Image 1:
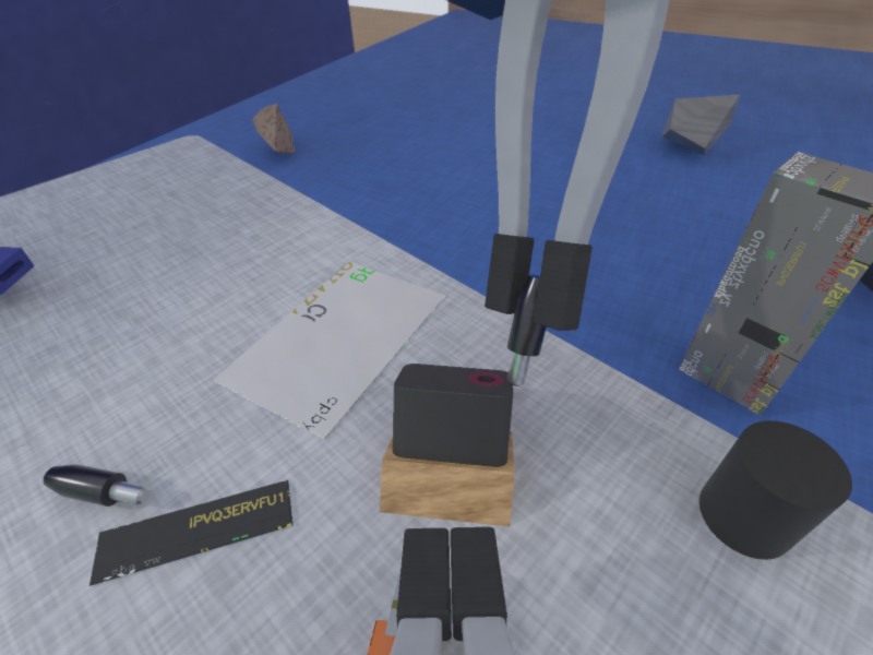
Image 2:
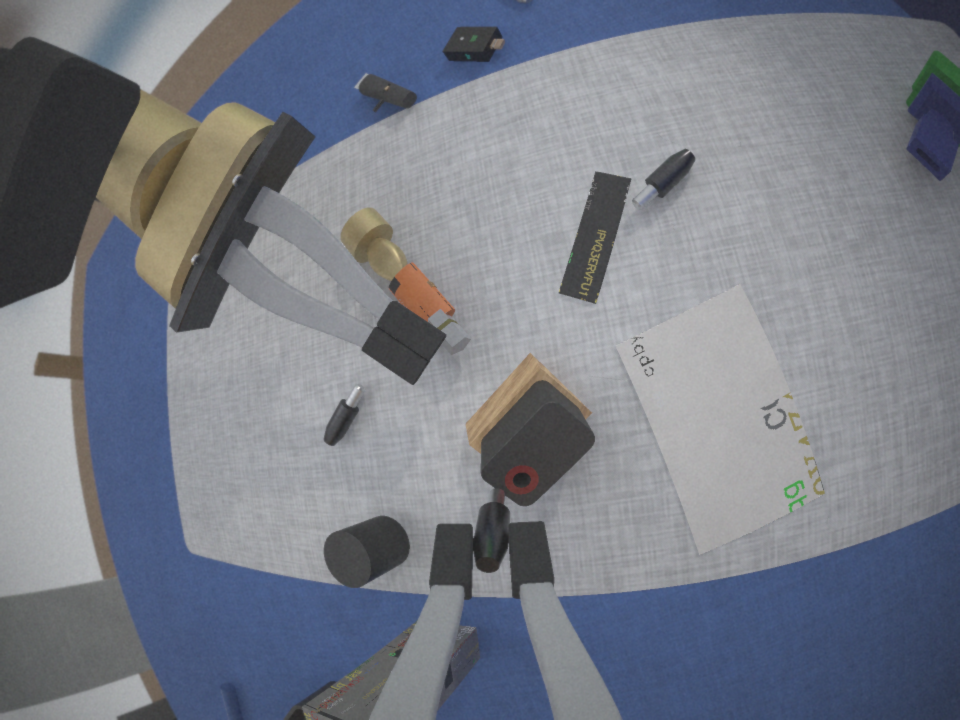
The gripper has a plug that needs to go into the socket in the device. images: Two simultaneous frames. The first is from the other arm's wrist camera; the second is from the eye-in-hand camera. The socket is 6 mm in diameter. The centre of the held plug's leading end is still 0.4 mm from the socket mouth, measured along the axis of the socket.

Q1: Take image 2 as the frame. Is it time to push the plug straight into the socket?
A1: No. Swing the plug's tail end 6° right and 4° closer to the camera, pivoting on its tip. Move the plug 8.5 mm right and 3.9 mm closer to the camera. Then guide it straight in.
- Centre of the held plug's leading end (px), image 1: (515, 383)
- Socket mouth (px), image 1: (486, 379)
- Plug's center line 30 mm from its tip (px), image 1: (537, 288)
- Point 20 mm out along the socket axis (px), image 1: (490, 316)
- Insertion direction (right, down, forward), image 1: [-0.04, 0.97, 0.26]
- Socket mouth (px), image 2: (521, 480)
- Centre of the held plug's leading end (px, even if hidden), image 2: (497, 493)
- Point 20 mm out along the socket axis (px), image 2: (527, 514)
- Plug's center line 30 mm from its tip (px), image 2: (488, 557)
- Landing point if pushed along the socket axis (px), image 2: (497, 492)
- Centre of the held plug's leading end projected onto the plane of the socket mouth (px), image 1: (515, 384)

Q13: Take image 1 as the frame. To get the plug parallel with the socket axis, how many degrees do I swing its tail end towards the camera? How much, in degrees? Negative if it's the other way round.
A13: -1

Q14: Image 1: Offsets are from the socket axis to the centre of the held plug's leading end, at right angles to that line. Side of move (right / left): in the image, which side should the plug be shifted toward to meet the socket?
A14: Left

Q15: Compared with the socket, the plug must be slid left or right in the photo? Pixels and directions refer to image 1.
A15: Left
